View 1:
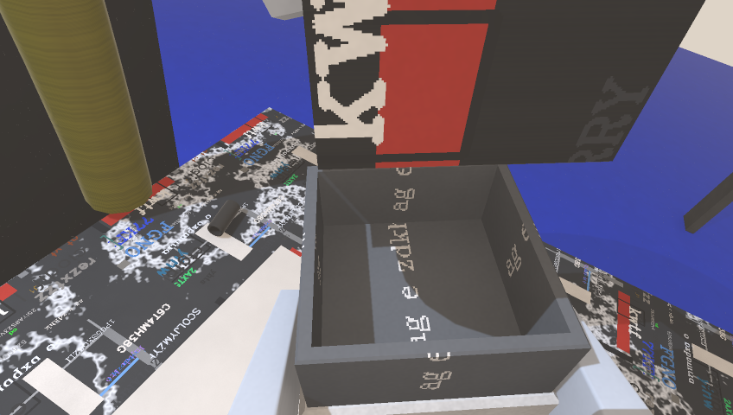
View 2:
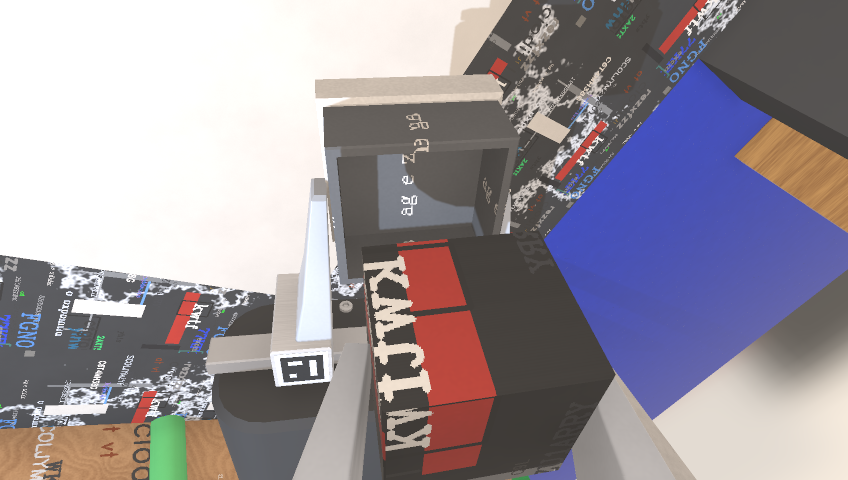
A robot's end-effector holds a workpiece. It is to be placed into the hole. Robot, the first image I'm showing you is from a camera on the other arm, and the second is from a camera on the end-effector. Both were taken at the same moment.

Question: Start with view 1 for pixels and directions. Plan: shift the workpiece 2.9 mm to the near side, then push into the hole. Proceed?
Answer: Yes. It's already straight, so go ahead.
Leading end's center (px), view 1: (440, 90)
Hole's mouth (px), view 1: (422, 238)
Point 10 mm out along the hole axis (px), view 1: (429, 196)
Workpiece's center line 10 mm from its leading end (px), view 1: (452, 9)
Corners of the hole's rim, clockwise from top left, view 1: (317, 171), (497, 165), (570, 332), (311, 347)
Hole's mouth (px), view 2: (421, 219)
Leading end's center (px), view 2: (445, 296)
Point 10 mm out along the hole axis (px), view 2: (429, 248)
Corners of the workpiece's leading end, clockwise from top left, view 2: (361, 245), (538, 229), (508, 334), (367, 352)
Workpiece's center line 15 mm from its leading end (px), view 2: (464, 364)
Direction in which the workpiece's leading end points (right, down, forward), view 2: [-0.18, -0.68, 0.71]
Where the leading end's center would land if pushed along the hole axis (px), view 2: (422, 209)
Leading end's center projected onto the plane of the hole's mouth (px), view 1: (420, 225)
